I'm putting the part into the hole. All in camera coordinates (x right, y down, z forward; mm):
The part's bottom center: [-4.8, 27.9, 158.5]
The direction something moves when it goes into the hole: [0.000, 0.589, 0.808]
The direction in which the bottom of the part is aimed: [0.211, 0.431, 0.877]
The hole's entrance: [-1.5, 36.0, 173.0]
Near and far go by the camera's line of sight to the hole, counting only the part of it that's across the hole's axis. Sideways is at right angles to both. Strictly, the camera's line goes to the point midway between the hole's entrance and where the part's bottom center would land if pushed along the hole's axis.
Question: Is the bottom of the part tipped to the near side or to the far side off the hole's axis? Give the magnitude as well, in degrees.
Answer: 9° to the far side
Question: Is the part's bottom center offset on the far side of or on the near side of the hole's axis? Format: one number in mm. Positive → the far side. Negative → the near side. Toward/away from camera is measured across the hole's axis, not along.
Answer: -1.8
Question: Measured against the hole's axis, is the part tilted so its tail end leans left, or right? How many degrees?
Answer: 13° left
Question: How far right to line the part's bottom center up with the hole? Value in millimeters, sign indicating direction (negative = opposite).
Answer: +3.4
